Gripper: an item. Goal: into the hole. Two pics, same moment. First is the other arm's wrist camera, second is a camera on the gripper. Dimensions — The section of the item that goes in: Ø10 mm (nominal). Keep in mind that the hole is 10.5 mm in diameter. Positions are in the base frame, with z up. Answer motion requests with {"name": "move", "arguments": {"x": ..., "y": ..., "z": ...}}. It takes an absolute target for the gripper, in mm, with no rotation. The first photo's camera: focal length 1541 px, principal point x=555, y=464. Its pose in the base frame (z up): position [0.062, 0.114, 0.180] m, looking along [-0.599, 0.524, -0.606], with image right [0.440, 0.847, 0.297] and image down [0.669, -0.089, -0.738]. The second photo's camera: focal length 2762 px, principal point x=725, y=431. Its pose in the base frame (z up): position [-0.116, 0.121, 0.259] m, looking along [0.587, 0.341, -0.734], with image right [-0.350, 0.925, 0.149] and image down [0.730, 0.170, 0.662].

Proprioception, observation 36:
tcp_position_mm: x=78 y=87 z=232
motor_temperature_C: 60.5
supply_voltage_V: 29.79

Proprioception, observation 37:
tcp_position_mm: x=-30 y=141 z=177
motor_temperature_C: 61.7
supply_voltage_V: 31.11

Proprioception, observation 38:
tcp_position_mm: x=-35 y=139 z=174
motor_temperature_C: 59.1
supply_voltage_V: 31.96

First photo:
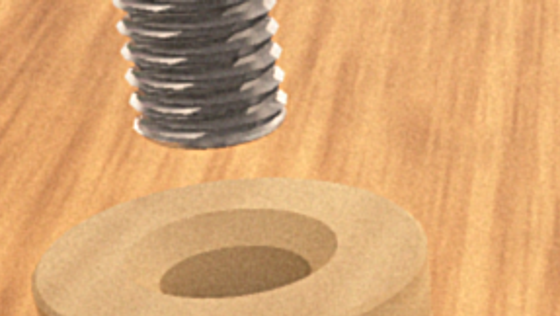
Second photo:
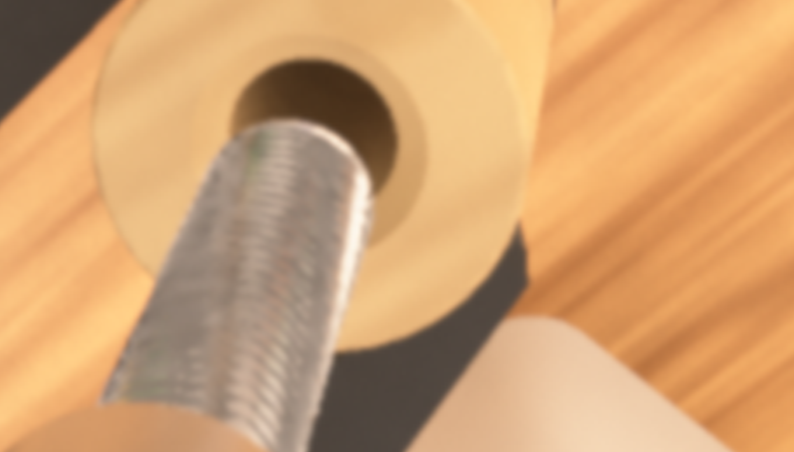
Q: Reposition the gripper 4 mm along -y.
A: {"name": "move", "arguments": {"x": -35, "y": 135, "z": 174}}

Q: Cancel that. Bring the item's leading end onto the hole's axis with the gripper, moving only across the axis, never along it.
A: {"name": "move", "arguments": {"x": -35, "y": 139, "z": 174}}
